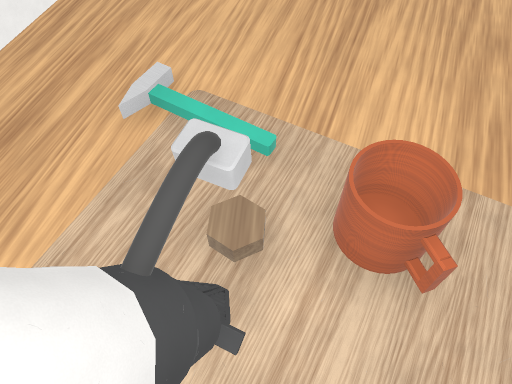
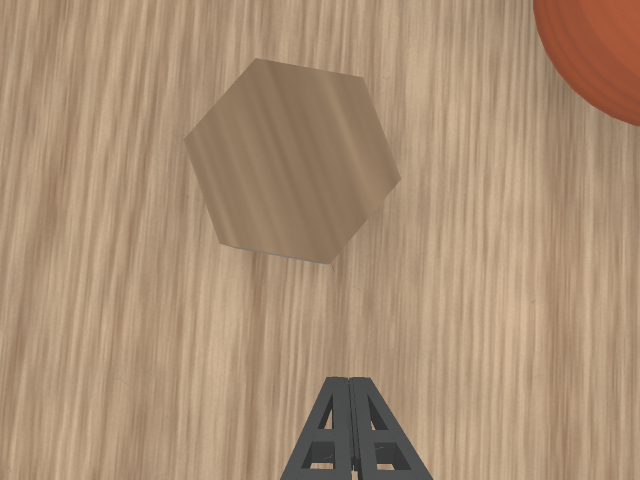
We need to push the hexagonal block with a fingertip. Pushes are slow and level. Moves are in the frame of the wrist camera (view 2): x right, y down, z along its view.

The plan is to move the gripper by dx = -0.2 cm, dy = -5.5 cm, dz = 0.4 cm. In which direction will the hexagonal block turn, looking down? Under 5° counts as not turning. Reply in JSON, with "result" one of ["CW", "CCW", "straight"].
{"result": "CCW"}

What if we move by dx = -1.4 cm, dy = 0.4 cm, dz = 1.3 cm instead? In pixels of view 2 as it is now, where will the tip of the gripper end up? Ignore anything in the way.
(298, 384)
